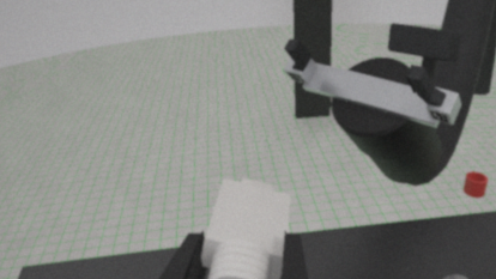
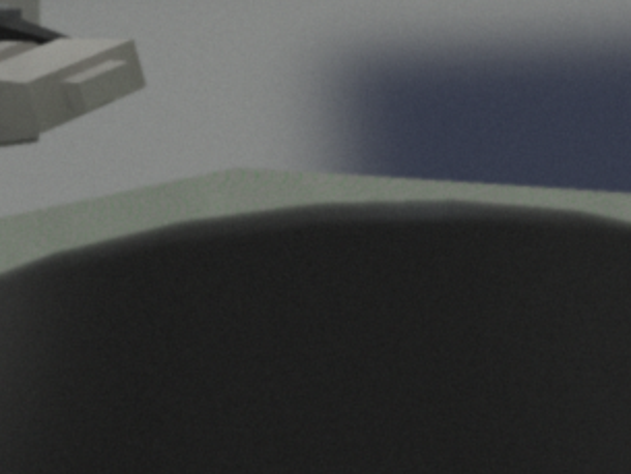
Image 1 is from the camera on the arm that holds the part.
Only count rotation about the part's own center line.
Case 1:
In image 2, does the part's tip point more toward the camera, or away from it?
Toward

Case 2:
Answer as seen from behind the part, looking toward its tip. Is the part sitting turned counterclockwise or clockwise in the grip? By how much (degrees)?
Clockwise, 17 degrees

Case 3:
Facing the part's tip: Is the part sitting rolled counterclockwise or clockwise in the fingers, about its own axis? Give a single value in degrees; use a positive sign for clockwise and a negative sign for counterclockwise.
-17

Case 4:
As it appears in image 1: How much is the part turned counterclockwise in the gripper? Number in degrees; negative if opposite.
-17

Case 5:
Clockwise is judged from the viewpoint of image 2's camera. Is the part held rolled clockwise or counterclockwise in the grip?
Counterclockwise
